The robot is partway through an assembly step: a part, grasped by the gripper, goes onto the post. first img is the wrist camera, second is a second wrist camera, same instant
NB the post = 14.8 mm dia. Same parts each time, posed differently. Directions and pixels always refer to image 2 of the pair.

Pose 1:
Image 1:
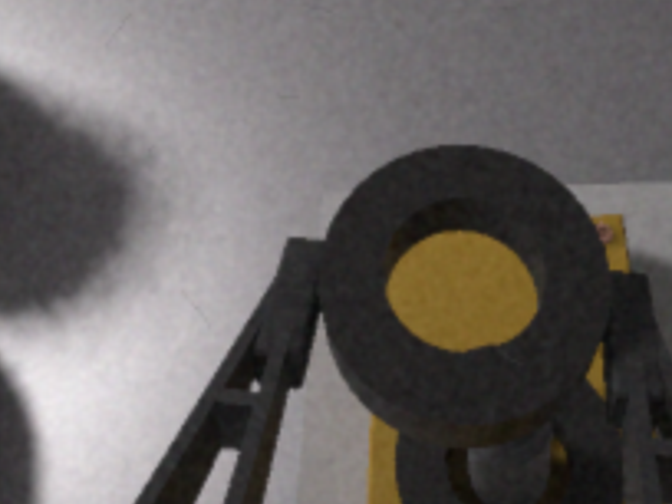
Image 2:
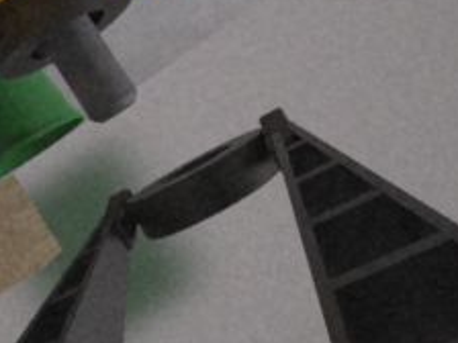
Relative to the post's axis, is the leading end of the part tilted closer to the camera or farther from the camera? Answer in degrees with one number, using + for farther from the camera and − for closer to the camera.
-1
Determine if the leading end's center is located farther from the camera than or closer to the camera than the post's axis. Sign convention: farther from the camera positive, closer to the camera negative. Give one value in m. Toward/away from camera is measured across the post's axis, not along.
0.0068
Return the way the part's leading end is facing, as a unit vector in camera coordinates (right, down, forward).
[-0.48, -0.87, 0.05]

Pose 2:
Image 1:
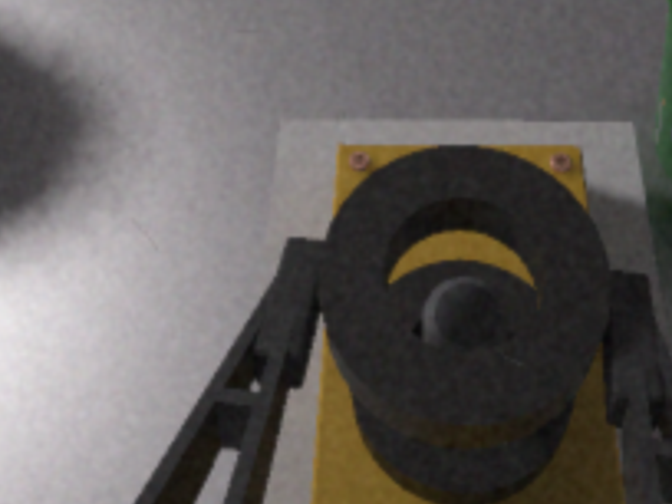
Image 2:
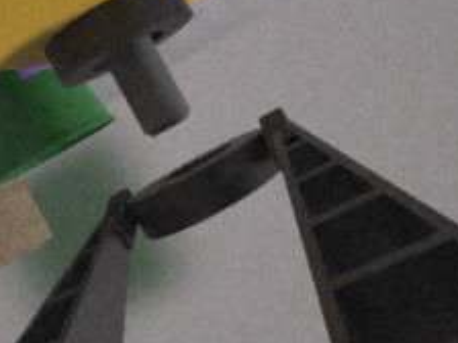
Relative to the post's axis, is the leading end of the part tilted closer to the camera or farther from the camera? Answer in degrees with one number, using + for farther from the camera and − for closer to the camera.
0
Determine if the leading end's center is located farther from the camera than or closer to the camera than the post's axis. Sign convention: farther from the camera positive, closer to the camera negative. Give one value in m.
-0.0031
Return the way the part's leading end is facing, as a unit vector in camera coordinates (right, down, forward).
[-0.48, -0.87, 0.05]

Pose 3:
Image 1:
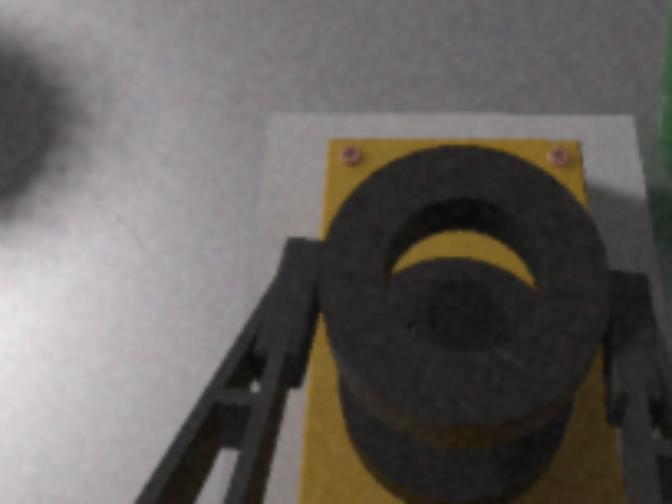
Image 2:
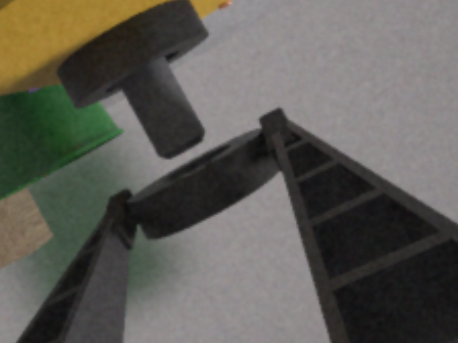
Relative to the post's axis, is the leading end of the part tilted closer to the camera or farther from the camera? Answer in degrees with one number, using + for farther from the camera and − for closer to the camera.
0
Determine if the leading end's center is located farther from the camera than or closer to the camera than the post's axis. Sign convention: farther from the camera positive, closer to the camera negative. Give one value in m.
0.0000
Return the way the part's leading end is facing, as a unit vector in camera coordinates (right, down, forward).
[-0.48, -0.87, 0.05]

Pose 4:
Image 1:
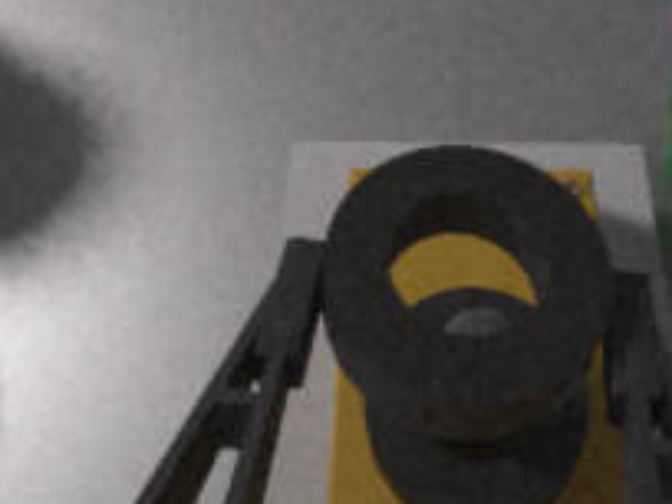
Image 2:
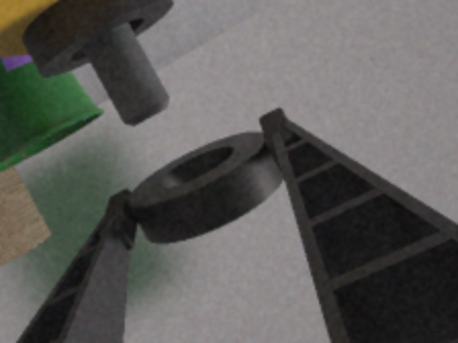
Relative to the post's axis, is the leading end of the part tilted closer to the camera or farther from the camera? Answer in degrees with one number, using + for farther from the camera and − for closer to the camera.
-8
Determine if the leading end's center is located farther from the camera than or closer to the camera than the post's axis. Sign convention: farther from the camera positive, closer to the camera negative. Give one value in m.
-0.0009
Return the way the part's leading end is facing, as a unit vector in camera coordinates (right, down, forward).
[-0.45, -0.89, -0.10]
